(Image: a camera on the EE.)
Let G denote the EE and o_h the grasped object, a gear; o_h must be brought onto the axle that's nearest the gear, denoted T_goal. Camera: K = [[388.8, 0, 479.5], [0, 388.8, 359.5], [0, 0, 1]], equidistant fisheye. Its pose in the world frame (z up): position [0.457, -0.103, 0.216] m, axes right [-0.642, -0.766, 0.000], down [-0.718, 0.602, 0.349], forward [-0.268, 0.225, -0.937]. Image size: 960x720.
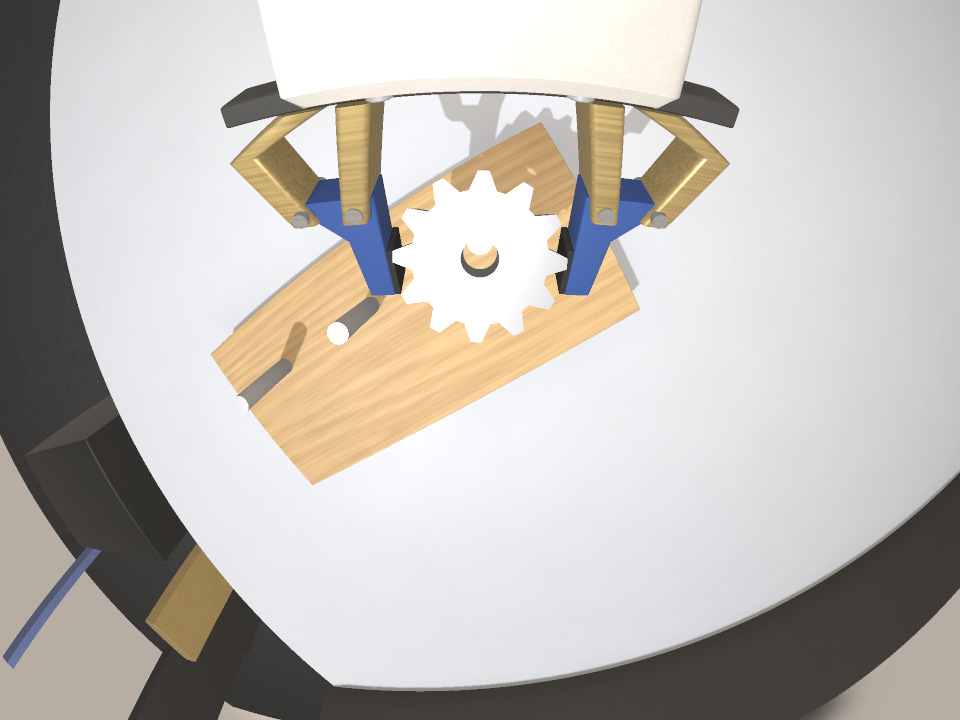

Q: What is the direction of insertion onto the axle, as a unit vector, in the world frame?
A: [0.00, 0.00, -1.00]
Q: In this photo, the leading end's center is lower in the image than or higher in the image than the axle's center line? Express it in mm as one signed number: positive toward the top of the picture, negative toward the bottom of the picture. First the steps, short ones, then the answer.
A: Leading end at (480, 252), axle at (479, 242)
Gap along the axis ≈ 18.1 mm
Pushed straight on, it lands at (480, 248)
Its miss has a component of 6.1 px toward the bottom of the picture
Scale that way ≈ 2.75 px/mm
Offset = 6.1 / 2.75 = 2.2 mm
Final answer: -2.2
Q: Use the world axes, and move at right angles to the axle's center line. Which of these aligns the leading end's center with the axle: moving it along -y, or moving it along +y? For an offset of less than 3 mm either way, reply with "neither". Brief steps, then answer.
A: Move right ≈ -0.1 mm, along [-0.64, -0.77, 0.00]
Move toward the bottom of the picture ≈ -2.2 mm, along [-0.77, 0.64, 0.00]
y: -0.1 × -0.77 + -2.2 × 0.64 = -1.3 mm
Final answer: neither
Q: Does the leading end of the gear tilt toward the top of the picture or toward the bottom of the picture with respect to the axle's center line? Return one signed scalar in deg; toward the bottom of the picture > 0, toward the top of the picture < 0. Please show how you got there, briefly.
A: Leading end at (480, 252)
10 mm back along its center line: (479, 256)
If it were straight, that would be at (480, 255)
The difference has a component of 0.8 px toward the bottom of the picture
At about 3.42 px/mm, that's 0.8 / 3.42 = 0.2 mm
Its back end leans asin(0.2 / 10) = 1° that way, so its leading end points toward the top of the picture
Final answer: -1
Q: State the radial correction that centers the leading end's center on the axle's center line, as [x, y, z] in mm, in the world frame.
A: [1.7, -1.4, 0.0]
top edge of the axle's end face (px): (479, 229)
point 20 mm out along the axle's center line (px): (479, 246)
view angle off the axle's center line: 3 degrees
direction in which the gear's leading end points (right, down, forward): [0.00, -0.37, 0.93]
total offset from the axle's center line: 2.2 mm
